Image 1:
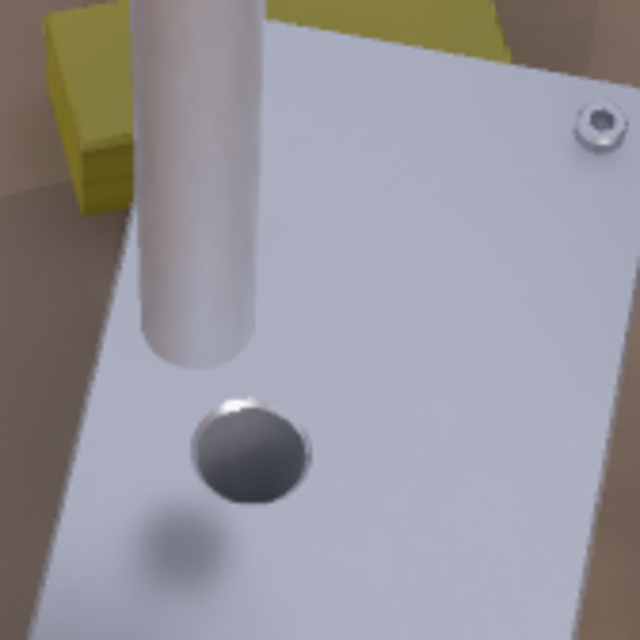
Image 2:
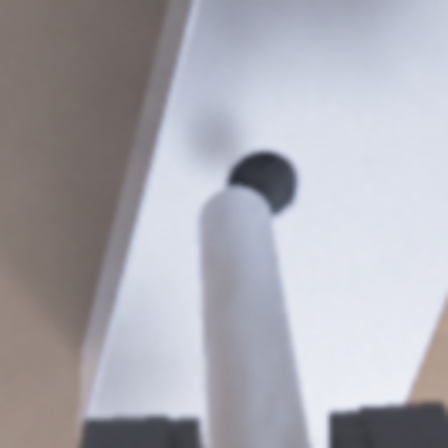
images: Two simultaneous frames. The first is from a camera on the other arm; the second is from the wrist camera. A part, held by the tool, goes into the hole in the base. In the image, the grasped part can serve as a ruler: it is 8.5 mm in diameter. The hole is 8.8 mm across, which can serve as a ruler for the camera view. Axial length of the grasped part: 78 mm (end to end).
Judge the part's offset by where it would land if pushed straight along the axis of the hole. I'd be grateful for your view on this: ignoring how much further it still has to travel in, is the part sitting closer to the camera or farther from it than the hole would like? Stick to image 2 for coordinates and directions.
closer
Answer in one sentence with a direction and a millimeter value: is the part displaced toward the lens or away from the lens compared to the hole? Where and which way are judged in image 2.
It is displaced 2 mm toward the lens.
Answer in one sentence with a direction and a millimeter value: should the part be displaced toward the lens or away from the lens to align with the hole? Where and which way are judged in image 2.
It should be displaced 2 mm away from the lens.
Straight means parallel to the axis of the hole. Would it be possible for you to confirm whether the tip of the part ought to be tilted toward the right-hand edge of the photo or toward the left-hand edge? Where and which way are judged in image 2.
It ought to be tilted toward the left-hand edge.
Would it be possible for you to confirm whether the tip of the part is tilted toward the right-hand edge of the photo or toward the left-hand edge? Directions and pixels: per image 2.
It is tilted toward the right-hand edge.
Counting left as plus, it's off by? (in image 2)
4 mm
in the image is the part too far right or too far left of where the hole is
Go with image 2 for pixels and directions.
too far left
